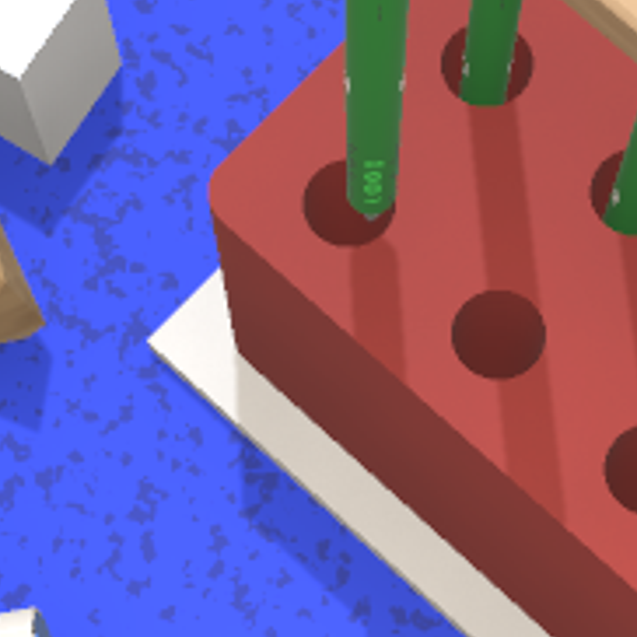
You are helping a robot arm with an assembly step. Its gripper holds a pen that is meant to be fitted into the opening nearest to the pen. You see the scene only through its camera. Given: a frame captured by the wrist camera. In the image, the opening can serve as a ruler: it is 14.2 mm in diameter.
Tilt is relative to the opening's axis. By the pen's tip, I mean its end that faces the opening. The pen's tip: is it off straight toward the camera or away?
Away, by 5°.

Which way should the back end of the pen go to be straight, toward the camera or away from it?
Away from the camera, by 5°.

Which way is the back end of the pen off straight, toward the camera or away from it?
Toward the camera, by 5°.

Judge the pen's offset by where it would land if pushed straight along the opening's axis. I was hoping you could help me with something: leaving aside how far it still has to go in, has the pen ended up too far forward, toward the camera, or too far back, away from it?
forward

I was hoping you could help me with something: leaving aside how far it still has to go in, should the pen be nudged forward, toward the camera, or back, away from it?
back

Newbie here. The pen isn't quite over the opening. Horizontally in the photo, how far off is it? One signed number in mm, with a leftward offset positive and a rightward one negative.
-3.3 mm
